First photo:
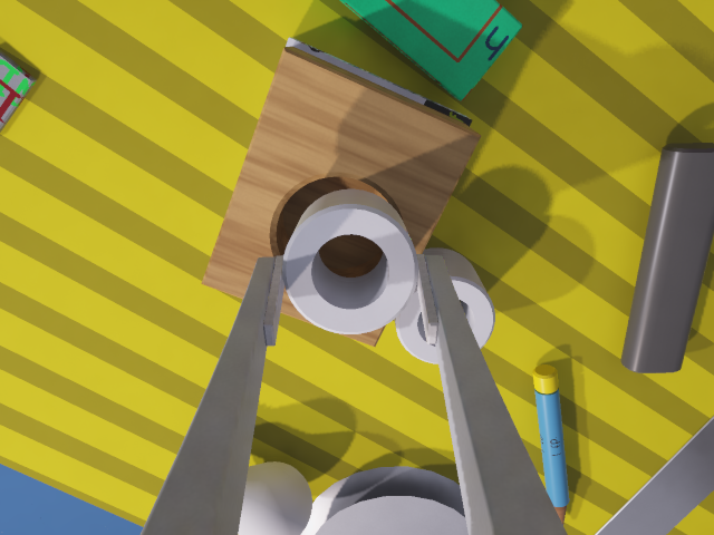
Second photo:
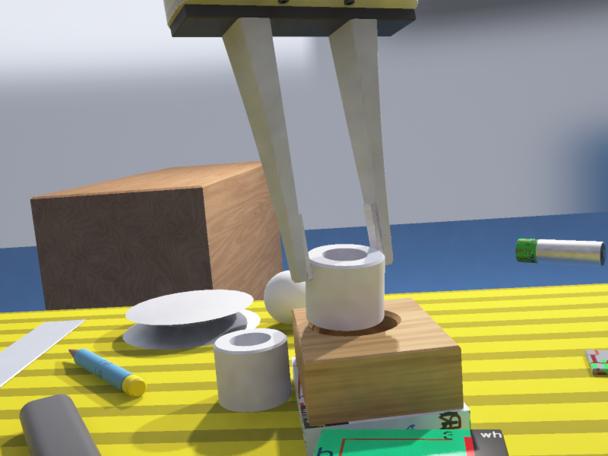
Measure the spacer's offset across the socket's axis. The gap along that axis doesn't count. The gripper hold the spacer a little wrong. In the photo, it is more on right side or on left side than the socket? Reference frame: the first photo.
Right side

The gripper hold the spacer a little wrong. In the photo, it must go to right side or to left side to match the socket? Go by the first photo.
Left side

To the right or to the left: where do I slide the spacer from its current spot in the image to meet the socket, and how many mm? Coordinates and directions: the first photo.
To the left, 4.4 mm

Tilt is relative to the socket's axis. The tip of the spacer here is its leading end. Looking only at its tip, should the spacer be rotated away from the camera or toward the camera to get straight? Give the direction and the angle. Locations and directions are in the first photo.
Toward the camera, 7°

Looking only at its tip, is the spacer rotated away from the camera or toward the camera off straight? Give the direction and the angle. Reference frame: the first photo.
Away from the camera, 7°

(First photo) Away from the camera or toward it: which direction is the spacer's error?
Away from the camera.

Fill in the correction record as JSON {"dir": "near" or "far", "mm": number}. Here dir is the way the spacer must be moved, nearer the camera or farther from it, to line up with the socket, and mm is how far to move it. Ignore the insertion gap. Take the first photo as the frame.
{"dir": "near", "mm": 1.1}

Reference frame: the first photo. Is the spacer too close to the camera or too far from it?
Too far
